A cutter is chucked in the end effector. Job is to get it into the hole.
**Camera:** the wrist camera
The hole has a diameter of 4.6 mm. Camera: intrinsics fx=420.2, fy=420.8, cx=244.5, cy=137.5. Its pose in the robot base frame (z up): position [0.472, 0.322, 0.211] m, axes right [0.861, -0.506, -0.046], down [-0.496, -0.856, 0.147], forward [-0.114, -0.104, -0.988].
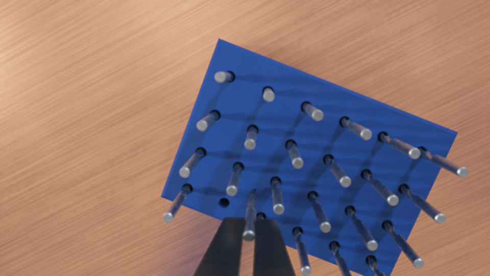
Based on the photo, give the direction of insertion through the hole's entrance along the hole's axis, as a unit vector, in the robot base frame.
[0.00, 0.00, -1.00]

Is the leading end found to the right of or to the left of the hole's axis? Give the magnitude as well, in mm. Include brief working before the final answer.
Leading end at (253, 192), hole at (224, 203)
Gap along the axis ≈ 3.1 mm
Pushed straight in, it lands at (253, 190)
Its miss has a component of 25.8 px to the right
Scale that way ≈ 2.34 px/mm
Offset = 25.8 / 2.34 = 11.0 mm
So: Right, 11.0 mm

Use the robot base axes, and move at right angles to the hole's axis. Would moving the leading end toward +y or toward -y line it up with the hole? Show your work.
Move to the right ≈ -11.0 mm, along [0.74, -0.67, 0.00]
Move further from the camera ≈ 8.4 mm, along [-0.67, -0.74, 0.00]
y: -11.0 × -0.67 + 8.4 × -0.74 = 1.2 mm
So: +y

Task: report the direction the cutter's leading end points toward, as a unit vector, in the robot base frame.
[0.00, 0.00, -1.00]

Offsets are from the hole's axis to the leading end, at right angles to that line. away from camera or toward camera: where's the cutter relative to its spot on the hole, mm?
toward camera, 8.4 mm

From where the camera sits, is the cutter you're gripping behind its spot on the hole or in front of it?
In front

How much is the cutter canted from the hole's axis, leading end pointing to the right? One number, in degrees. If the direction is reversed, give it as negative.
0

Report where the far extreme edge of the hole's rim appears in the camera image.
(223, 208)

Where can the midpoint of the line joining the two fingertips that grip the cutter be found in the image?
(250, 222)

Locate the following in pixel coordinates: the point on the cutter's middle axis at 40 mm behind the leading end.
(249, 225)

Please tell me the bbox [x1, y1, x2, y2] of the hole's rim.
[218, 198, 229, 208]

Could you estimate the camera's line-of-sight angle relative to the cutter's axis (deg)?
16°

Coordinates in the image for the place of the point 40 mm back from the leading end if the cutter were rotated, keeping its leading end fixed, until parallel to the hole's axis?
(249, 225)
